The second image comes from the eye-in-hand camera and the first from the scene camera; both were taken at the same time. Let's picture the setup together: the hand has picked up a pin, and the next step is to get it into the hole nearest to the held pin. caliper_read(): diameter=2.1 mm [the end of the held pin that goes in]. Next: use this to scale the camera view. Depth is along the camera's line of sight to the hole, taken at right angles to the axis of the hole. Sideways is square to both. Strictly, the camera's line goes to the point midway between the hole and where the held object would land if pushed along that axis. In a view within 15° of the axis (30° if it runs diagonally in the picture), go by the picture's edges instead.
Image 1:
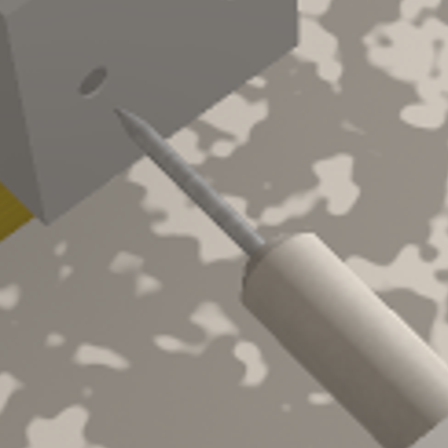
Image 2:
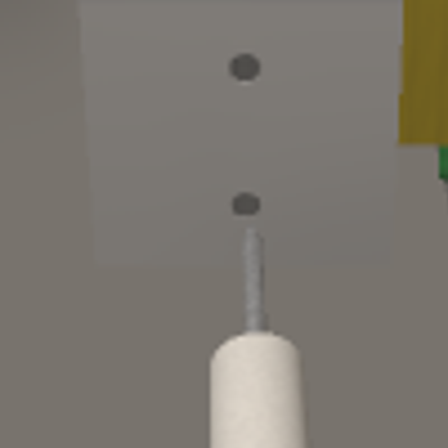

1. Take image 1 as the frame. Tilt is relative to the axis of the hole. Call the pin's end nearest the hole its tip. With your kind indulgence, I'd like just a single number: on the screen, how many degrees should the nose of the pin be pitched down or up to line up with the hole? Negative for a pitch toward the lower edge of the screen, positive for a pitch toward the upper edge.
-2°
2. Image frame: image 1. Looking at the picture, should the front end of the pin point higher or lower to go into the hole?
lower
